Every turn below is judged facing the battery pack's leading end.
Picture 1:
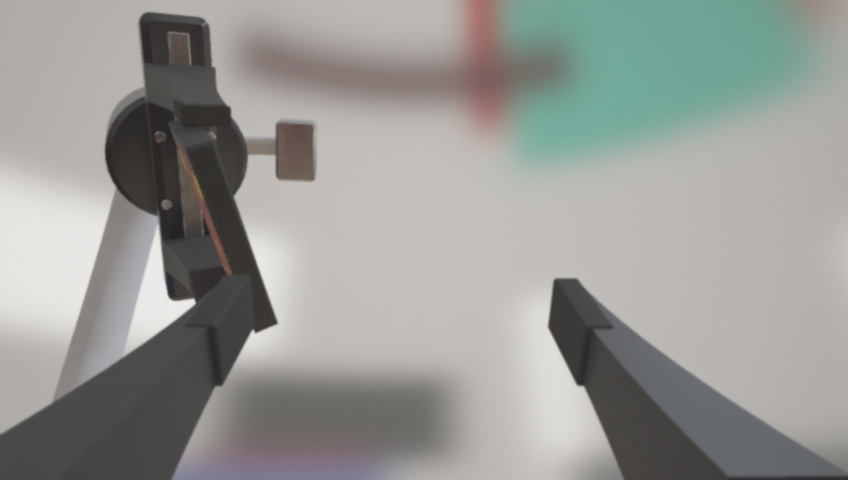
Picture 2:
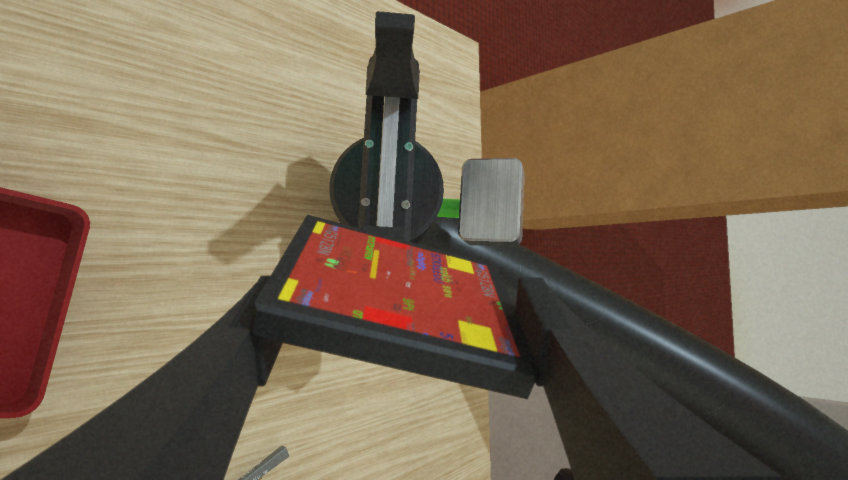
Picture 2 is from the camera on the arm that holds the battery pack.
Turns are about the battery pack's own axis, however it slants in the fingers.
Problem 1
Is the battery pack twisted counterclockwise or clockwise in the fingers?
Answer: Counterclockwise
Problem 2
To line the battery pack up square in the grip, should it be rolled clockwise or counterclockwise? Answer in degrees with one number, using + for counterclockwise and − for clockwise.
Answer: -15.1
